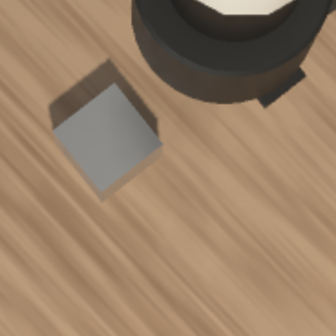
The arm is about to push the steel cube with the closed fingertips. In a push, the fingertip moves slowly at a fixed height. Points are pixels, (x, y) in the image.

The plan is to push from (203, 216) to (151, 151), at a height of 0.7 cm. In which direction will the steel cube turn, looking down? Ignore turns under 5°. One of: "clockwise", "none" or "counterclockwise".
counterclockwise

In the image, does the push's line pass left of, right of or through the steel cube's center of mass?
Right of it

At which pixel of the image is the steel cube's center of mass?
(108, 144)
